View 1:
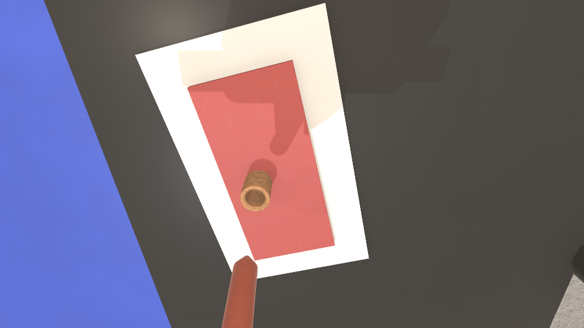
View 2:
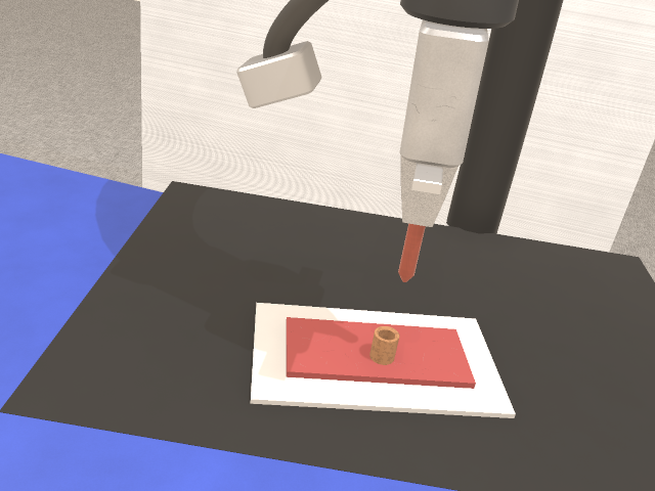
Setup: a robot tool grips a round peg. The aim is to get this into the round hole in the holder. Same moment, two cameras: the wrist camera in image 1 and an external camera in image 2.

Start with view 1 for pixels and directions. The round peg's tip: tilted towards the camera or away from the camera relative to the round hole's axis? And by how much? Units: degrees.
away, 1°
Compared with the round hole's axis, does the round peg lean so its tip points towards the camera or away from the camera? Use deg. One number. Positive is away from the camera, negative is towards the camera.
1
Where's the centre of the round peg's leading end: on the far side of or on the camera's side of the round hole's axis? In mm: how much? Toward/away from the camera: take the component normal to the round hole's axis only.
far side, 3.0 mm
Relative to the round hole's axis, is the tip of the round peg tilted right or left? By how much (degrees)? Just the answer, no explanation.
left, 2°
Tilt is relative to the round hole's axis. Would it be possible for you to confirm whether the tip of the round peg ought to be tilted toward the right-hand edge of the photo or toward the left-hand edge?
It ought to be tilted toward the right-hand edge.
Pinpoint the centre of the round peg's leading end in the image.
[247, 257]
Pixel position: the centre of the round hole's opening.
[254, 199]
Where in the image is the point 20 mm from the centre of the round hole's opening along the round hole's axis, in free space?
[249, 222]
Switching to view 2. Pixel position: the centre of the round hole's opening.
[387, 333]
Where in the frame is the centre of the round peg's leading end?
[404, 281]
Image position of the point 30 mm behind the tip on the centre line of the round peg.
[414, 237]
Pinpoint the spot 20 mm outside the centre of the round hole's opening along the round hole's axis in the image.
[392, 307]
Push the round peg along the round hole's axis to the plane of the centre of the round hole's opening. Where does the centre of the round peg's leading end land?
[392, 333]
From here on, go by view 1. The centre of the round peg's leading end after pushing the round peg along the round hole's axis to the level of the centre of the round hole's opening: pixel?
[257, 204]
